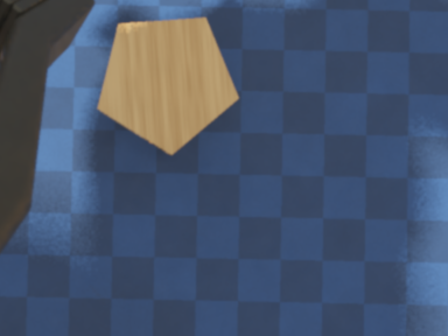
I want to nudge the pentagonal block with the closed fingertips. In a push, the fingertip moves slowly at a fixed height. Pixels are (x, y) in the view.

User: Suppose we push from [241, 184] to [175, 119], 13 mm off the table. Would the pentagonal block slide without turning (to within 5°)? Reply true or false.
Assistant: false
